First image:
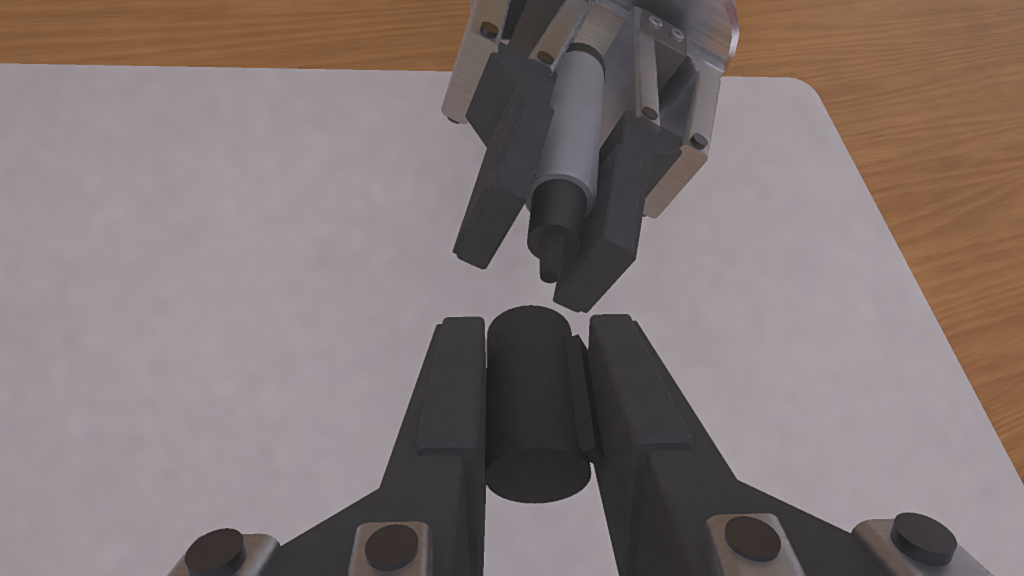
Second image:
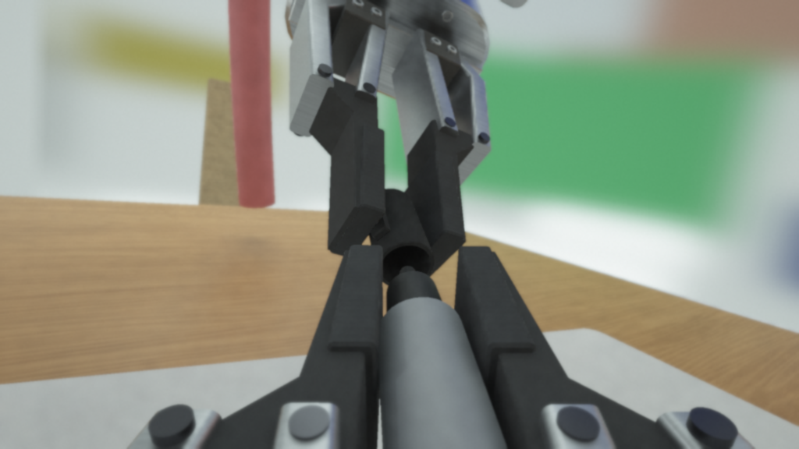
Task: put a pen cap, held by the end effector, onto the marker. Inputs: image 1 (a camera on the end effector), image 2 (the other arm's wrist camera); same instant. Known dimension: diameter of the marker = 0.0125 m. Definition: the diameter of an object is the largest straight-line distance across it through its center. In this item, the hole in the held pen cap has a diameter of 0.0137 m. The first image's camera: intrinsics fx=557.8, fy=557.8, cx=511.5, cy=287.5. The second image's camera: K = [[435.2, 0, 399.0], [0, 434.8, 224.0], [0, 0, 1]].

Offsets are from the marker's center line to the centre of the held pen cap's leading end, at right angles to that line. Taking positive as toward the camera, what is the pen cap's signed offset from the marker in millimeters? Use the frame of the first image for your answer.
-3.9 mm

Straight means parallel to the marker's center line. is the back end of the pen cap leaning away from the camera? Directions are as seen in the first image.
no

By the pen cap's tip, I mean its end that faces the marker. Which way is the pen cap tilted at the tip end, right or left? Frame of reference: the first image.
Left

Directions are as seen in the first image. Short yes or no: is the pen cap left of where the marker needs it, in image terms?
Yes
